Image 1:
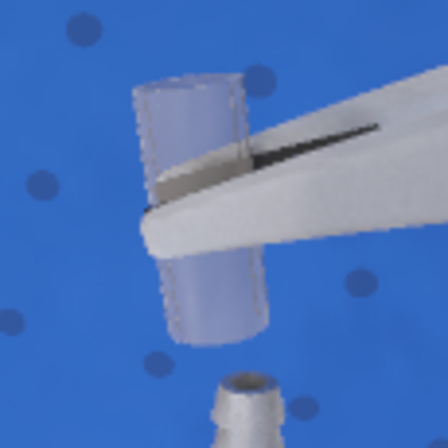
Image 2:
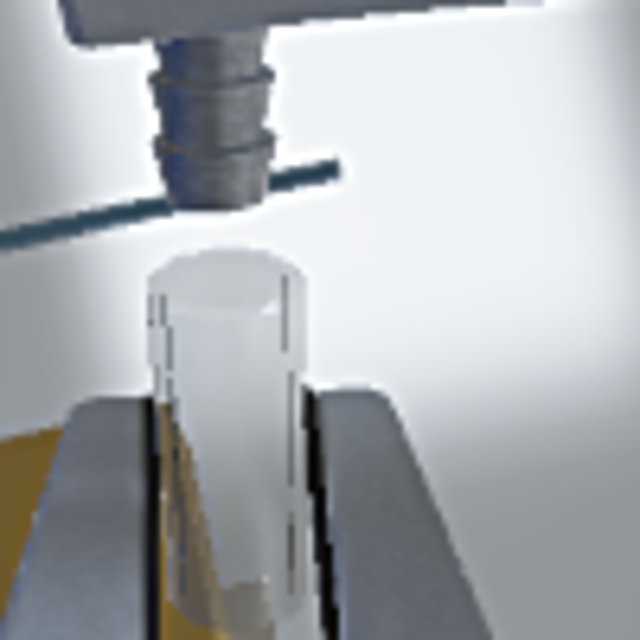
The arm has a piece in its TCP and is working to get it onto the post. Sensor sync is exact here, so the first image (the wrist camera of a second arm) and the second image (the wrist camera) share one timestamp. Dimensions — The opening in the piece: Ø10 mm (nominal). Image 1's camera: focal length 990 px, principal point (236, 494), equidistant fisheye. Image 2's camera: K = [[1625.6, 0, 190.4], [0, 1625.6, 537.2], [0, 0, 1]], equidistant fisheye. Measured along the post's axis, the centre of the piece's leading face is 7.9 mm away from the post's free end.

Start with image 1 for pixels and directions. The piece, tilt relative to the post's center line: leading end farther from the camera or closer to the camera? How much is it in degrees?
0 degrees
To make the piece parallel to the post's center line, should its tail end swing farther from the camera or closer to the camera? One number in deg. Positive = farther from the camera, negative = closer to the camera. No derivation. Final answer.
0
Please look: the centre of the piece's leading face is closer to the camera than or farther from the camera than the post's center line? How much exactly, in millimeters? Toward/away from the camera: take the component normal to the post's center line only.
closer, 0.4 mm
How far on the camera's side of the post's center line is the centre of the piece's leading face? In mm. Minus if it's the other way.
0.4
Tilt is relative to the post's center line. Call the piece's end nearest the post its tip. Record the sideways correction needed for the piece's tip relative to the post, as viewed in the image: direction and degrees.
Left, 6°
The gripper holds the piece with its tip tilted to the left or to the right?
The tip is tilted to the right.
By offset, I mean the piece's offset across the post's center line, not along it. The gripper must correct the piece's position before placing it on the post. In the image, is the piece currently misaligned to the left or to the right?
To the left
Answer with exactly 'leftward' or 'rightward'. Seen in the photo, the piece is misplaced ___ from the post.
leftward
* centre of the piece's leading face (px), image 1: (219, 326)
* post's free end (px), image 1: (248, 382)
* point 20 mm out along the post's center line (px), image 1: (249, 233)
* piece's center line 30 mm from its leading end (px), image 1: (188, 89)
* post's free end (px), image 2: (216, 199)
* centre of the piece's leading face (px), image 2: (224, 279)
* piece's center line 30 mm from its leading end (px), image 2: (238, 579)
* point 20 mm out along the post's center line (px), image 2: (225, 435)
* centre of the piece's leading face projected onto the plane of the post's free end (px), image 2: (220, 184)
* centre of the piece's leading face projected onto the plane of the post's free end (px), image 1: (219, 384)
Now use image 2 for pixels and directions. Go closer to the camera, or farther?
Closer.
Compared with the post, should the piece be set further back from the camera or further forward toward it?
Further forward
